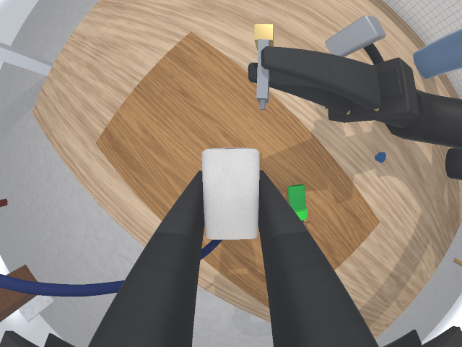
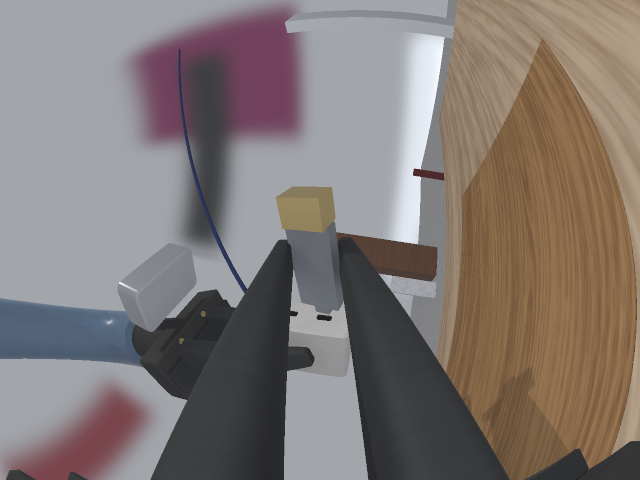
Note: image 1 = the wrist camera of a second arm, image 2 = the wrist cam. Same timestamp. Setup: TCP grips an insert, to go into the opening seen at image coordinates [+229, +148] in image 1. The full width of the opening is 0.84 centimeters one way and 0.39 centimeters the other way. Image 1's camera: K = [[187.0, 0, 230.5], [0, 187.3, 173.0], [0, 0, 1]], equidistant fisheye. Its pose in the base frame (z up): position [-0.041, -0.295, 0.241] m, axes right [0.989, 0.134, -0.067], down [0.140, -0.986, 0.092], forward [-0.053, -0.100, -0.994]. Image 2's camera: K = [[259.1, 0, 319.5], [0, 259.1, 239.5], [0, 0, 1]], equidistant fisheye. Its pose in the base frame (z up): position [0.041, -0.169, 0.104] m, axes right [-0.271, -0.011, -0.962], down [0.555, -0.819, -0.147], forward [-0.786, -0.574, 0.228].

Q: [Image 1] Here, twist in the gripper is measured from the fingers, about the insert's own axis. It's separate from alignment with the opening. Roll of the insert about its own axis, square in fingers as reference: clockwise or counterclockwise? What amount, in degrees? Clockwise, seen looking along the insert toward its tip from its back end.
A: clockwise, 27 degrees
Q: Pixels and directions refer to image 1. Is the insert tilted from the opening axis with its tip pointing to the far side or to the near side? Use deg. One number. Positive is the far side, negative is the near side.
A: 5
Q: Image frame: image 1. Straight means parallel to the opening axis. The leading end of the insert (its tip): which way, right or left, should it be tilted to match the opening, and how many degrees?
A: Right, 4°
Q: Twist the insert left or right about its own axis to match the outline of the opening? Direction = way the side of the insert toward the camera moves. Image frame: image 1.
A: right
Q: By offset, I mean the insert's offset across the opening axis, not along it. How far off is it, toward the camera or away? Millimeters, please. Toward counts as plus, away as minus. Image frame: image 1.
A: -6.1 mm
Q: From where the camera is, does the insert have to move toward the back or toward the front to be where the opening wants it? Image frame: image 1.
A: front
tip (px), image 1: [262, 109]
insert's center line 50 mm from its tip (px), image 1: [264, 39]
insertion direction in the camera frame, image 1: [0.01, 0.99, 0.15]
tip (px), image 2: [323, 311]
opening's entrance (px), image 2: [324, 317]
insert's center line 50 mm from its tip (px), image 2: [307, 211]
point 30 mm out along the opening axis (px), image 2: [323, 276]
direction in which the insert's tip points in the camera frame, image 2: [0.13, 0.87, 0.47]
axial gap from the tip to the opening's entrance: 0.0246 m
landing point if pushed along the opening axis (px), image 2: [324, 345]
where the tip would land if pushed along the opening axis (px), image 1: [262, 148]
